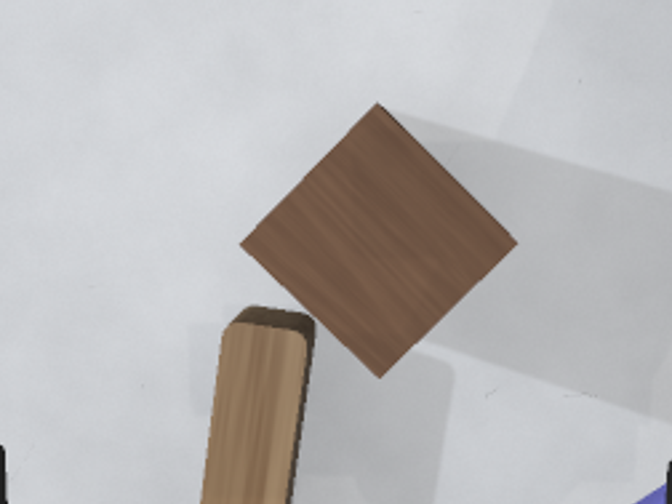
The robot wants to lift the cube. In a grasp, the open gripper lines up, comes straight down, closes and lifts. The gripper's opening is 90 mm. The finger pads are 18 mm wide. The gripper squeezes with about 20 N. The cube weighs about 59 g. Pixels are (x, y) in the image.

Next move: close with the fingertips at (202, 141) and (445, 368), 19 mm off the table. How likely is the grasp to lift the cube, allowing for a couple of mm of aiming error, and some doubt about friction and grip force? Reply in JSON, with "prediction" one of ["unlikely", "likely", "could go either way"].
{"prediction": "likely"}
